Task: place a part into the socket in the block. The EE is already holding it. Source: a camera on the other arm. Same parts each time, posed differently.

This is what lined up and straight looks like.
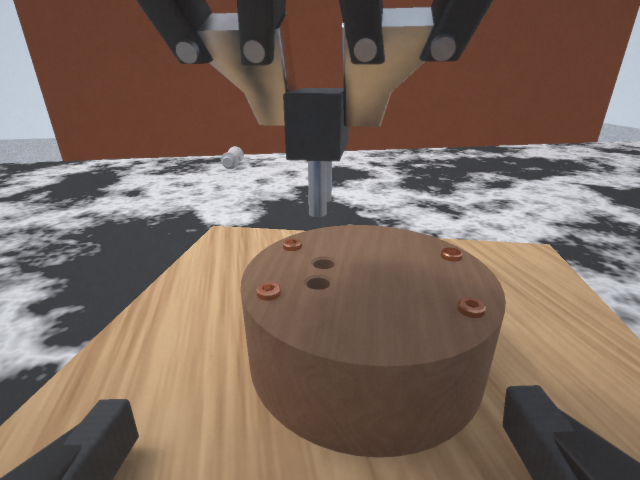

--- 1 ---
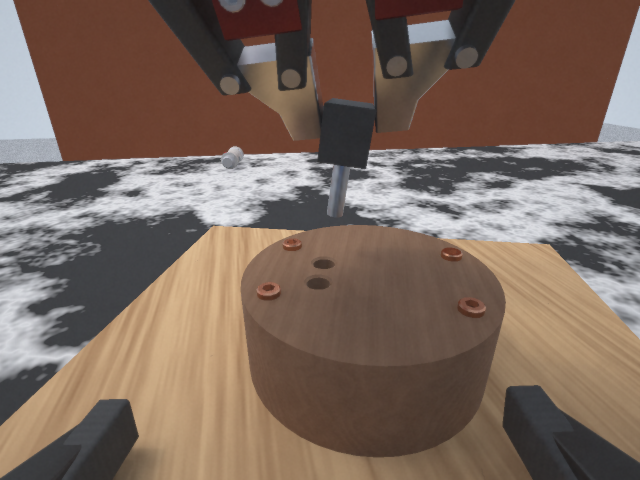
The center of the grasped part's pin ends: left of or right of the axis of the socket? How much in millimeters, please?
right, 4.5 mm
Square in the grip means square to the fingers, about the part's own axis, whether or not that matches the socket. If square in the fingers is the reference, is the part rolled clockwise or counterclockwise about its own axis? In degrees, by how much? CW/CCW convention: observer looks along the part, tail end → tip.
0°
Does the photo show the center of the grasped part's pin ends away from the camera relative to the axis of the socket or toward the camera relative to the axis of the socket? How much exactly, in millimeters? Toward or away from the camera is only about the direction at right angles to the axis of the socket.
away, 8.2 mm
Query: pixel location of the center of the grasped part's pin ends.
(336, 208)
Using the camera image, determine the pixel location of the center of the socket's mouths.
(321, 271)

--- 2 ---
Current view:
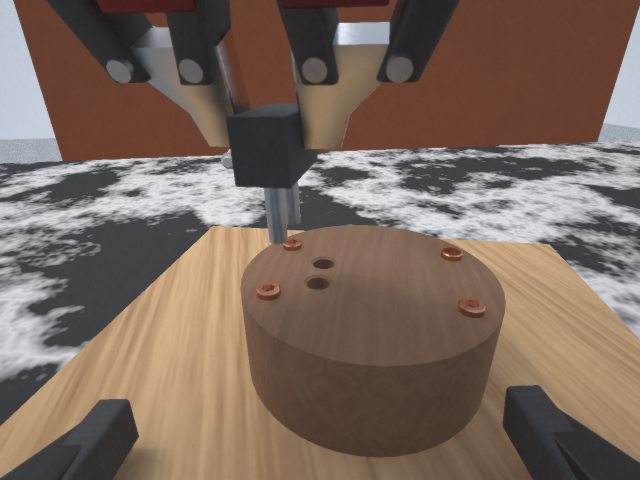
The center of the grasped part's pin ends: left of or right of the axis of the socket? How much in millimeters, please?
left, 9.9 mm
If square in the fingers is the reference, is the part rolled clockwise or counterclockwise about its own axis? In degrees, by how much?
clockwise, 4°
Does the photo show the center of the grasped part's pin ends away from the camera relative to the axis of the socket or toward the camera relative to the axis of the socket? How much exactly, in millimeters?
toward, 8.5 mm
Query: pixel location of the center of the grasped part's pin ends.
(285, 230)
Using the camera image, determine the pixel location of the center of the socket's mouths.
(321, 271)

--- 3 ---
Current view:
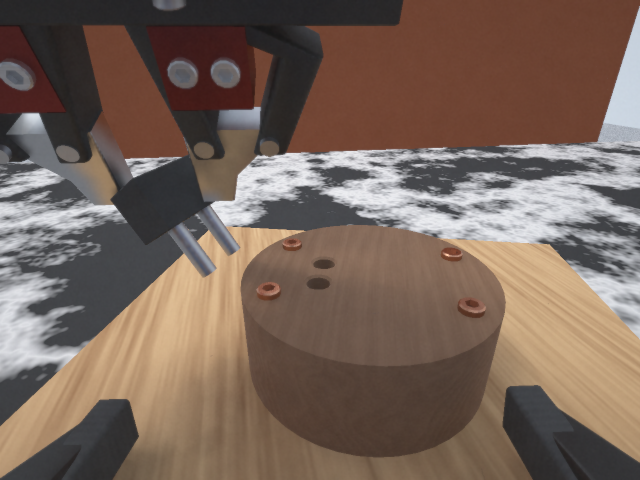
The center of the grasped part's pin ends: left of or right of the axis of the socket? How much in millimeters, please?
left, 29.6 mm
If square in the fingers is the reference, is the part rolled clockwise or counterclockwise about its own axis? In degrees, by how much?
clockwise, 33°
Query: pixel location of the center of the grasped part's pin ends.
(222, 261)
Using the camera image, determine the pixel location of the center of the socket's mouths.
(321, 271)

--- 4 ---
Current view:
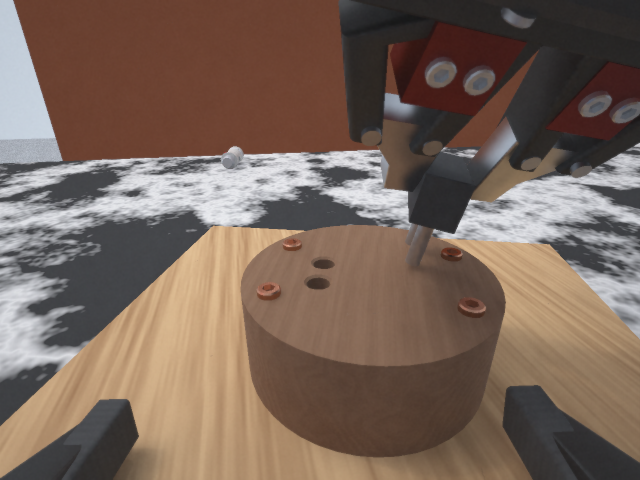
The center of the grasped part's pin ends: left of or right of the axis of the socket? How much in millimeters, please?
right, 28.5 mm
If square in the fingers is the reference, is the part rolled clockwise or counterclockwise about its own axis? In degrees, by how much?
clockwise, 18°
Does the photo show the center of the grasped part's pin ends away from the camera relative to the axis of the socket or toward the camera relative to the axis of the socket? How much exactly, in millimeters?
away, 12.9 mm
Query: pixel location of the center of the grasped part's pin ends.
(412, 252)
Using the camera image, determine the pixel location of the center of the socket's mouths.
(321, 271)

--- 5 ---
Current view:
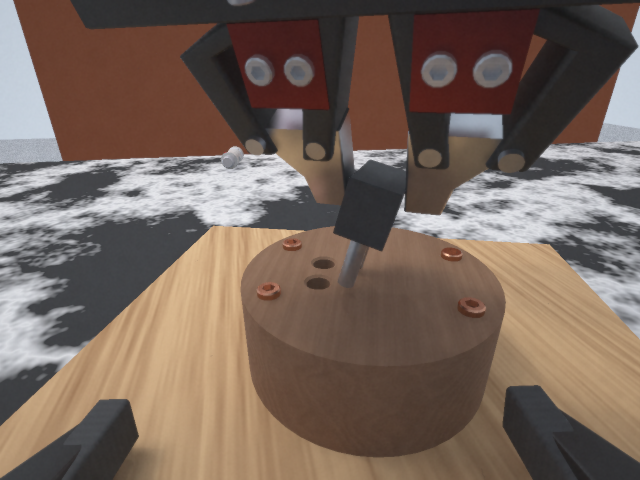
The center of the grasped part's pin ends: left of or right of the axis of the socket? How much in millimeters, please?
right, 8.9 mm
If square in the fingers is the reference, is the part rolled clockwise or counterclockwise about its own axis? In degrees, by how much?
0°
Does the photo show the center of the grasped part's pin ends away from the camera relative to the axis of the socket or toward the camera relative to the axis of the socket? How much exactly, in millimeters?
toward, 5.3 mm
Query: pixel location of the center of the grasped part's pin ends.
(350, 273)
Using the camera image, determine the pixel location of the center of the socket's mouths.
(321, 271)
